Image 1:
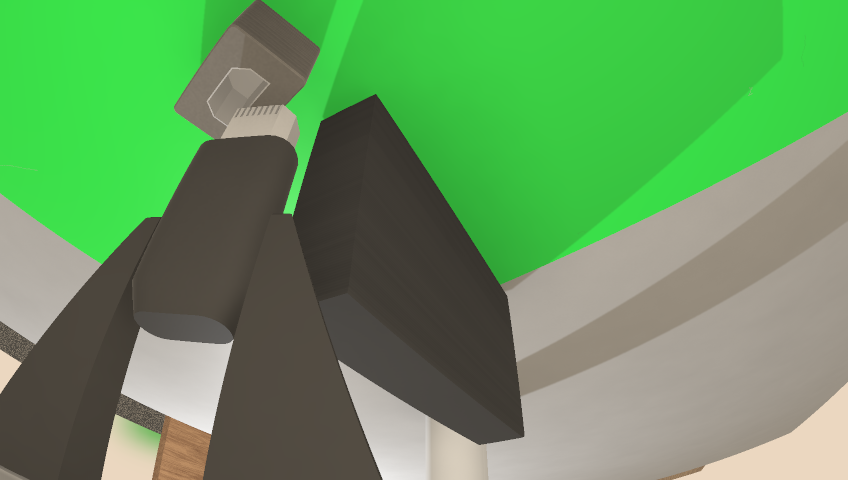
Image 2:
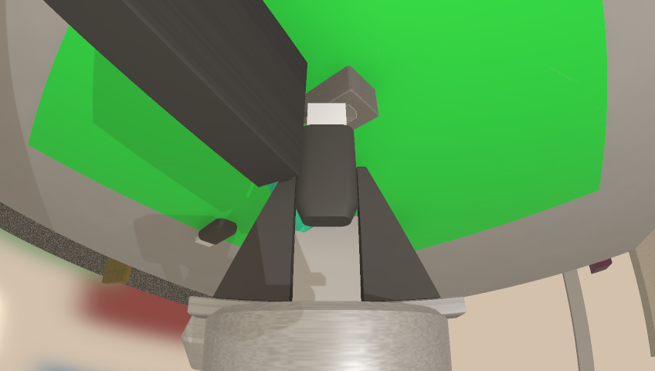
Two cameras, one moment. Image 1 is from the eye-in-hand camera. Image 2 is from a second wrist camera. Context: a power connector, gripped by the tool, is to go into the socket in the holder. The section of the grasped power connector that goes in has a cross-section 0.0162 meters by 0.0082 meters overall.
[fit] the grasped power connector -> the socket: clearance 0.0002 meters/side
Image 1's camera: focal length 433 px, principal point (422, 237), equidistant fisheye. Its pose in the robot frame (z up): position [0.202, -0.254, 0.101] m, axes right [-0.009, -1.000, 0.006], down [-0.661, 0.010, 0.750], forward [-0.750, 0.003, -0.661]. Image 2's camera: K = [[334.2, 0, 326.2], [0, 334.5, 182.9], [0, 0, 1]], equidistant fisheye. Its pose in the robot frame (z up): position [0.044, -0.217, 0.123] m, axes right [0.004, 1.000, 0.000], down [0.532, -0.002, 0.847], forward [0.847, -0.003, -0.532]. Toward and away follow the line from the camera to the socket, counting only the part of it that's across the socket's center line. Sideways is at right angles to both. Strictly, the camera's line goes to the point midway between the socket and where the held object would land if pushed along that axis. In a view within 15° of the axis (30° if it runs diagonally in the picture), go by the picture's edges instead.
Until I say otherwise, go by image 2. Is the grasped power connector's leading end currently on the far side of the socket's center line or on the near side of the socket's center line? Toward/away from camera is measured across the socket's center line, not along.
near side

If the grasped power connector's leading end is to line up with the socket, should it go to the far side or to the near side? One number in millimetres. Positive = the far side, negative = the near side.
7.0

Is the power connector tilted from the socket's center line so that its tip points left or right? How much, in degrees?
0°

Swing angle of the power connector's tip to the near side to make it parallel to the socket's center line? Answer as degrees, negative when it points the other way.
0

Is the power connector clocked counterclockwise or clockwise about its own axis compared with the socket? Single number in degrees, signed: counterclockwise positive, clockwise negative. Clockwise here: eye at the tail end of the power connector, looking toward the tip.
-42
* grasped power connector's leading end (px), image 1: (264, 120)
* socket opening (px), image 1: (234, 96)
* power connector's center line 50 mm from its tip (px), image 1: (189, 304)
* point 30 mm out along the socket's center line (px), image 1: (183, 182)
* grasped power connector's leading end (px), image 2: (326, 109)
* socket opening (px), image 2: (340, 118)
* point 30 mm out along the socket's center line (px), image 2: (342, 172)
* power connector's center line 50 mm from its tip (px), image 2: (326, 210)
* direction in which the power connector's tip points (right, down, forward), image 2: [0.00, -0.85, 0.53]
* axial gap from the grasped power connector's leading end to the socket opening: 1.0 mm
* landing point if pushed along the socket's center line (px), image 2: (326, 107)
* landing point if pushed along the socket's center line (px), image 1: (265, 118)
